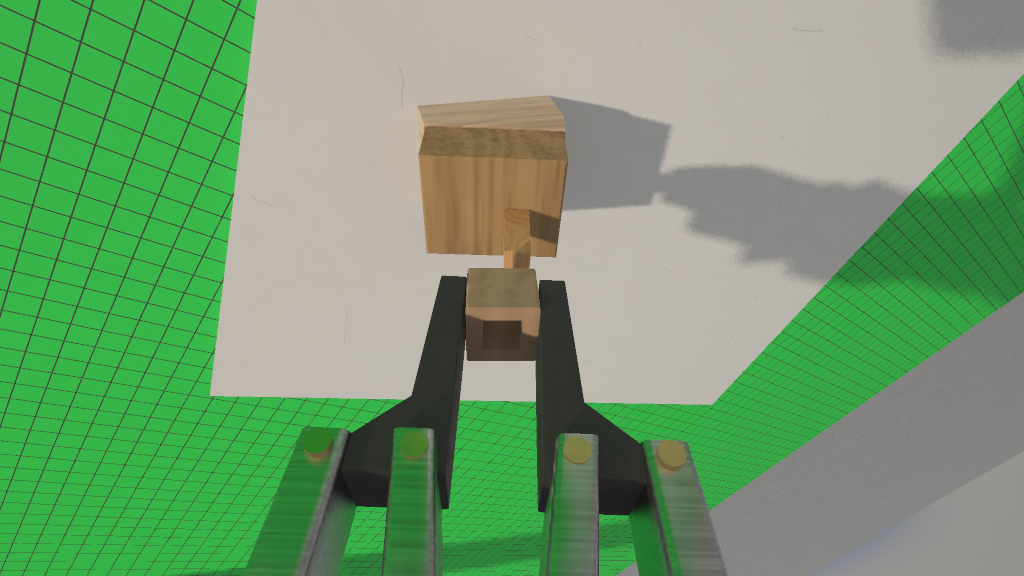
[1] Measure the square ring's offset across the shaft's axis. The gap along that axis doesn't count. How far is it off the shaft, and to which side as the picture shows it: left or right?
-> 4 mm to the left

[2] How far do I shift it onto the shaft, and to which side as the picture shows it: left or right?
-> 4 mm to the right

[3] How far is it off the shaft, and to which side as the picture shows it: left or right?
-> 4 mm to the left

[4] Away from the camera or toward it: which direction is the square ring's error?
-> Toward the camera.

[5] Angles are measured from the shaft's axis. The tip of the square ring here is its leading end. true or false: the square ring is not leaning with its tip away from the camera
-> false

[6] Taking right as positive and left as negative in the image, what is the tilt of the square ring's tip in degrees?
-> -2.1°
